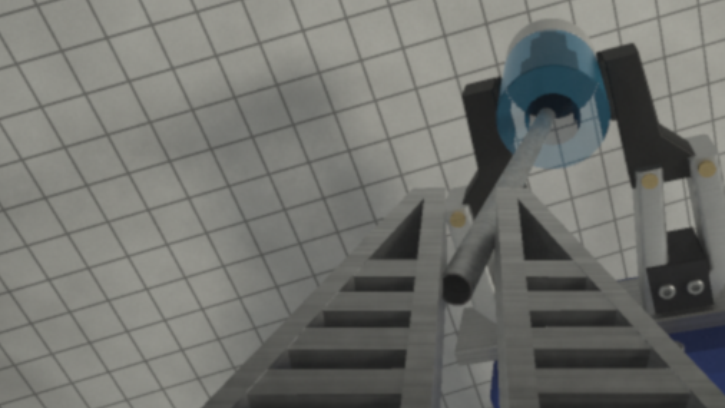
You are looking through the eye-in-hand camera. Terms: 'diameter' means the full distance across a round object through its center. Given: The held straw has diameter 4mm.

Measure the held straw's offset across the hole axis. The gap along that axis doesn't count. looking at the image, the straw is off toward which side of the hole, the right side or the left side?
the left side

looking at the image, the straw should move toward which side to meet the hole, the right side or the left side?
the right side

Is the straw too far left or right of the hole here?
left

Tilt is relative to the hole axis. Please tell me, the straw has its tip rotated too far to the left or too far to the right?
Too far to the right.

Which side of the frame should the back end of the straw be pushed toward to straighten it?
Right

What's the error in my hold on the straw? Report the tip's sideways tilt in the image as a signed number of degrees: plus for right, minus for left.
7°

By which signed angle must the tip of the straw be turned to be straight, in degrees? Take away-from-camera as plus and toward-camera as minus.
-10°

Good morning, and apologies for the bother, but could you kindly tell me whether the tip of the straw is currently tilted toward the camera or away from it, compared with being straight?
Away

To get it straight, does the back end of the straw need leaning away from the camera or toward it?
Away from the camera

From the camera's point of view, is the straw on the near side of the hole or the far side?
The near side.

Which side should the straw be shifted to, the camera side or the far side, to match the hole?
The far side, 1 mm.

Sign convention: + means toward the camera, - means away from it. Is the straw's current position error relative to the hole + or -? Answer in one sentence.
The error is +.
